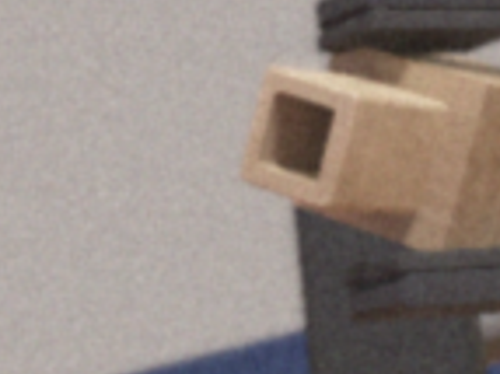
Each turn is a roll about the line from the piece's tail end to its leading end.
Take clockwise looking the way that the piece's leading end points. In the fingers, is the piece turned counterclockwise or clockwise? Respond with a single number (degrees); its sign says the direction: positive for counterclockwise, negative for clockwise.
26

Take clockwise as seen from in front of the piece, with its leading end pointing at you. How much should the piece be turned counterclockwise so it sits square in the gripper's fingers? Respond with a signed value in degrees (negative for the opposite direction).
26

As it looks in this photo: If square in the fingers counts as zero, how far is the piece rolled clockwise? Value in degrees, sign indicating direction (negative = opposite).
26

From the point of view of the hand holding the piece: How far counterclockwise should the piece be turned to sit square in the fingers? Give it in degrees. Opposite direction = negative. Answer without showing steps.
-26
